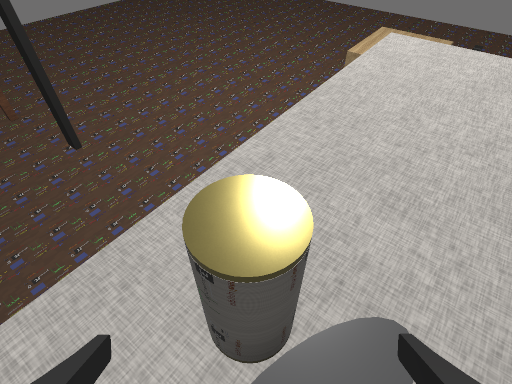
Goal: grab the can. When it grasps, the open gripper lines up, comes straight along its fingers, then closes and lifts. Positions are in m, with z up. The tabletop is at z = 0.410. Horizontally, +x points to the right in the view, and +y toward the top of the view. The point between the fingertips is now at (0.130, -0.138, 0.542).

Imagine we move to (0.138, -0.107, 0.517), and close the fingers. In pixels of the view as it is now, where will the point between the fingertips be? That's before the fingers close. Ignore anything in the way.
(273, 292)

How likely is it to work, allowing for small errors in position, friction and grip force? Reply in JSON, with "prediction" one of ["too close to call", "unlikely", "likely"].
{"prediction": "unlikely"}

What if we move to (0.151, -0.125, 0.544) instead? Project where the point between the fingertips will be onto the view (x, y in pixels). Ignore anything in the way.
(315, 304)
